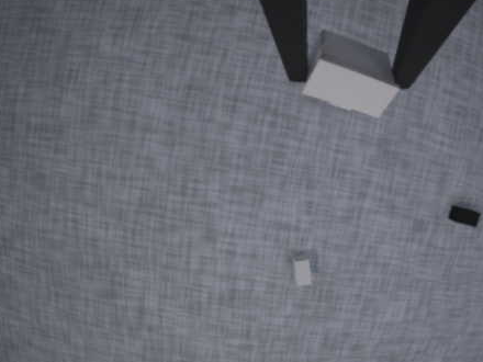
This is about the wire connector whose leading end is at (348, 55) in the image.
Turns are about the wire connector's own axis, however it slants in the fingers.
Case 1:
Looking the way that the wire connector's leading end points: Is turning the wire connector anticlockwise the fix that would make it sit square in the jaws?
Yes
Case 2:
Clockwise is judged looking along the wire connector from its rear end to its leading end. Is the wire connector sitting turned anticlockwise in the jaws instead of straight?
No
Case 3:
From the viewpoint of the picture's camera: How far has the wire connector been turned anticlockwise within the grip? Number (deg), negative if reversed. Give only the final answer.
-20.8
